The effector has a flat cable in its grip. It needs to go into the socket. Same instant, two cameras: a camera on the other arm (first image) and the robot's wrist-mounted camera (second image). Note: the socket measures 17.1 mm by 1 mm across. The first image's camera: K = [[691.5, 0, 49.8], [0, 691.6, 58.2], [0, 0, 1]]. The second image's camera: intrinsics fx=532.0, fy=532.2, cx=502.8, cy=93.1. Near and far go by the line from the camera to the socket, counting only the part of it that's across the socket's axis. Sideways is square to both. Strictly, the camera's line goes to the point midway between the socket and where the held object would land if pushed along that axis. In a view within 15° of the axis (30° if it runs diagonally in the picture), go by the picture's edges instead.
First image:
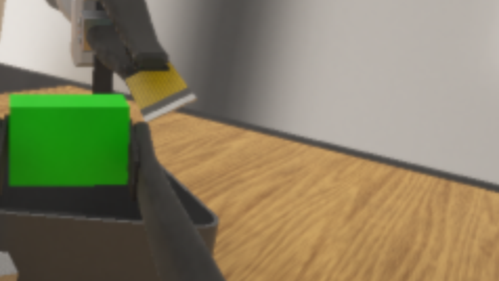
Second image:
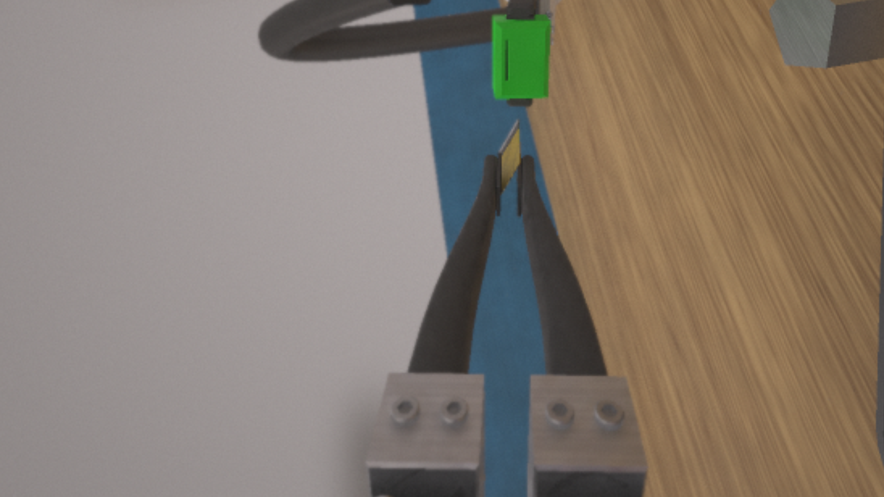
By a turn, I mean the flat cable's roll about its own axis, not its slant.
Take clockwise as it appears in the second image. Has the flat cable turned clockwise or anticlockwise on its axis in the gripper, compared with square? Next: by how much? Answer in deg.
28° clockwise

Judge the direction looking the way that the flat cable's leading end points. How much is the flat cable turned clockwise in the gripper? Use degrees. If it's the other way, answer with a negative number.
28
